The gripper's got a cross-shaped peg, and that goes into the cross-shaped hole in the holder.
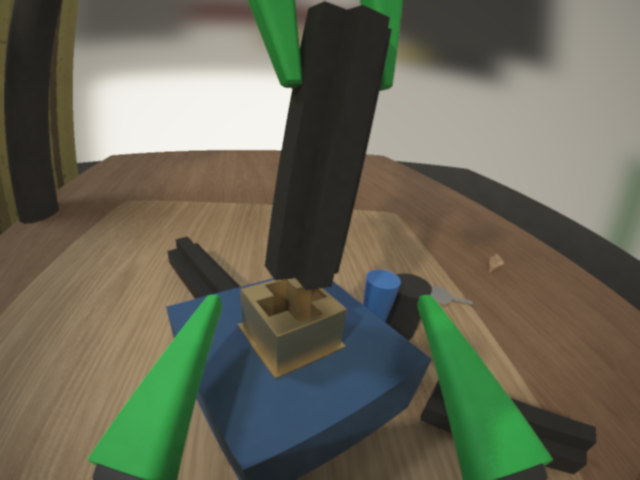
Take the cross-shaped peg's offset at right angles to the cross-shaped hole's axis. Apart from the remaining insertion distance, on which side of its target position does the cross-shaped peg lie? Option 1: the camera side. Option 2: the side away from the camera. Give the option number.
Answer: 2
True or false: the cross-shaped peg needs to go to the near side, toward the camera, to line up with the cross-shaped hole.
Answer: True
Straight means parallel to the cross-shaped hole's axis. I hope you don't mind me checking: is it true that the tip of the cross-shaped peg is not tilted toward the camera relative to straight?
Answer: No
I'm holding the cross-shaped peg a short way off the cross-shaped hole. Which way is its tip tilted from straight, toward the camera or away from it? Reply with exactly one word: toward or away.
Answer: toward
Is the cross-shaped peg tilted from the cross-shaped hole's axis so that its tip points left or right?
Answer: Left
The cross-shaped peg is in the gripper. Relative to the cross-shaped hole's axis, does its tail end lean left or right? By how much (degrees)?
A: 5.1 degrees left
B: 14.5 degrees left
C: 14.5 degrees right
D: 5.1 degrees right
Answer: D
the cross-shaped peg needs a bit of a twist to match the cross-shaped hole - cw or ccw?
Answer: ccw
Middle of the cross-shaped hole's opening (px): (292, 299)
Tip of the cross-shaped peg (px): (302, 269)
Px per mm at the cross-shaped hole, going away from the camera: 1.3
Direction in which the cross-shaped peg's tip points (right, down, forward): [-0.18, 0.91, 0.38]
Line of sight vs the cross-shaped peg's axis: 61.8 degrees
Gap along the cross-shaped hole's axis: 14 mm
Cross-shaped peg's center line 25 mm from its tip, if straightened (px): (306, 217)
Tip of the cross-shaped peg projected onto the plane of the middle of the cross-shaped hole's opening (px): (299, 296)
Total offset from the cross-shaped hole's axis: 4 mm
